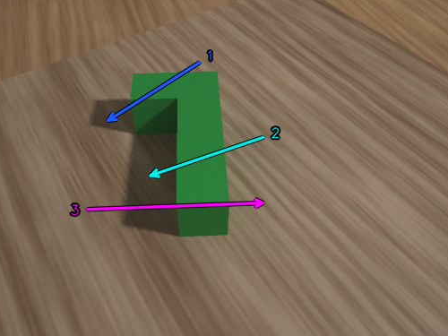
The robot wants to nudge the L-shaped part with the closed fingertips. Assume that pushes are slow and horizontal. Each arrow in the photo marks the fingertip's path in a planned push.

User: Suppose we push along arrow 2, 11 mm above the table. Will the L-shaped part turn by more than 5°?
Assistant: Yes
